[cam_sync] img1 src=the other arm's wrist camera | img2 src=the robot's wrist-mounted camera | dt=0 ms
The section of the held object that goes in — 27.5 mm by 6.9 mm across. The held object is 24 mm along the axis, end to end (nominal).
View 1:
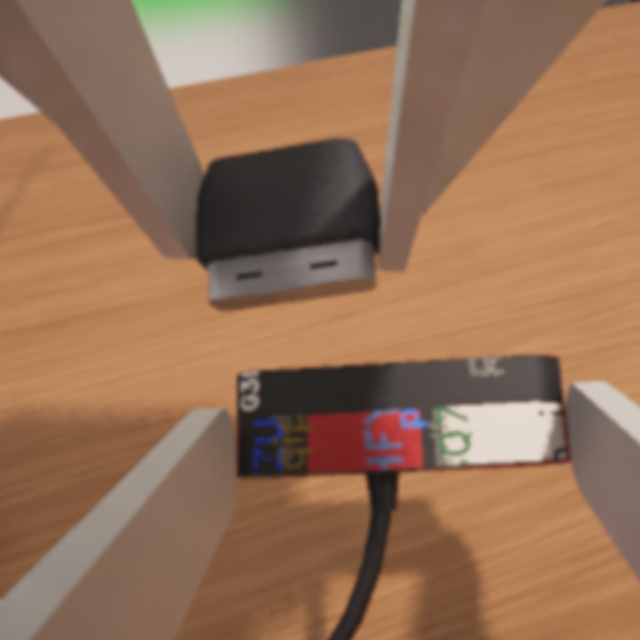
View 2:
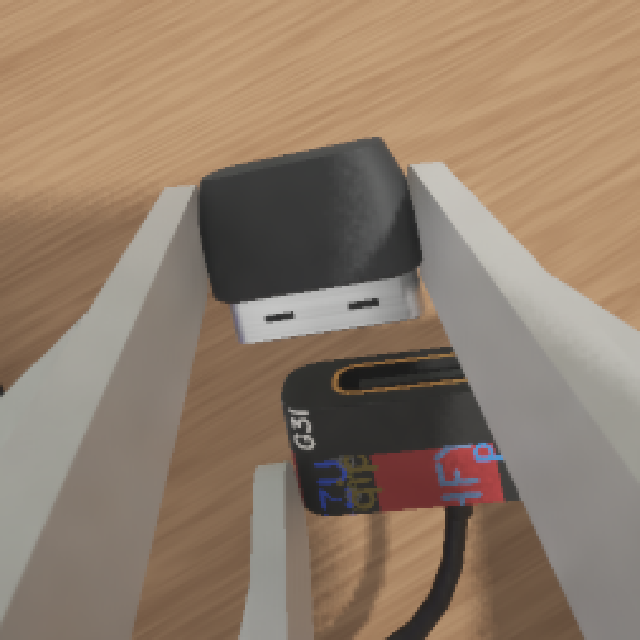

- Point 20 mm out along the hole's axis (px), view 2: x=406, y=239
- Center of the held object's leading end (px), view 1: x=292, y=295
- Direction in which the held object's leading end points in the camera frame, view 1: [0.08, 0.93, -0.36]
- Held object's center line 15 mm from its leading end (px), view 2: x=305, y=220
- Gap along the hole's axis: 11.7 mm
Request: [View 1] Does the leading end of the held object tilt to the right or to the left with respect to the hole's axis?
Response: Right
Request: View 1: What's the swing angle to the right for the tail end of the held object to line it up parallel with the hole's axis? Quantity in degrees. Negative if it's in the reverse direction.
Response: 2.3
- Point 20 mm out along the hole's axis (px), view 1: x=372, y=253
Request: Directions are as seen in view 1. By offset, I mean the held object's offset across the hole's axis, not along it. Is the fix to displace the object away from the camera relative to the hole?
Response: Yes
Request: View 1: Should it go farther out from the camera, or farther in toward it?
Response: Farther out from the camera, 5.2 mm.
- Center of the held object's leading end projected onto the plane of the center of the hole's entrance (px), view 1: x=294, y=368
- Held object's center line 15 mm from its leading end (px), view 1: x=288, y=211
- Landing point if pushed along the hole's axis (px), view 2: x=346, y=403
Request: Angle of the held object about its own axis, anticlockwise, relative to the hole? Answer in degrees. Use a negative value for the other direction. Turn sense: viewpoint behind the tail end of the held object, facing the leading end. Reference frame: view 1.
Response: -4.5
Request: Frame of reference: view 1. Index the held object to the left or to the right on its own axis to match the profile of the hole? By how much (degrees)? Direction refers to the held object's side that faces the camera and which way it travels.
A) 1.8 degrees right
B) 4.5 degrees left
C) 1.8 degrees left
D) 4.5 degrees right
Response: D
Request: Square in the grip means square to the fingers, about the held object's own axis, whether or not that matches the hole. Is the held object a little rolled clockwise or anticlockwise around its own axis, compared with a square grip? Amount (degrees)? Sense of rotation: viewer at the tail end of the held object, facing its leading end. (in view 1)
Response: 12.4 degrees clockwise
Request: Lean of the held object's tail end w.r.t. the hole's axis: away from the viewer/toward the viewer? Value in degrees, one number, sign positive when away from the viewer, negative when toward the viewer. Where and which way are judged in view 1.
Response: 4.6
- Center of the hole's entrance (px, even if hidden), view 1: x=377, y=370
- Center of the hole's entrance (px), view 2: x=431, y=370
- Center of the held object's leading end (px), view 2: x=330, y=324
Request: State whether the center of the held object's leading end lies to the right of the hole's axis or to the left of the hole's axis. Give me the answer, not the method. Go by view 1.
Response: Left
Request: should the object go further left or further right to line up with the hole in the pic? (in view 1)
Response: further right
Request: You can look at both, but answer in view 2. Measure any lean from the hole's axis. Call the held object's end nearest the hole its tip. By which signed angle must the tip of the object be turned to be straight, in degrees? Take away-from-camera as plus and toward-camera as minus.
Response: +4.5°
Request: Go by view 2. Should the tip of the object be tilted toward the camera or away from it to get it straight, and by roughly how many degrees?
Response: Away from the camera, 4.5°
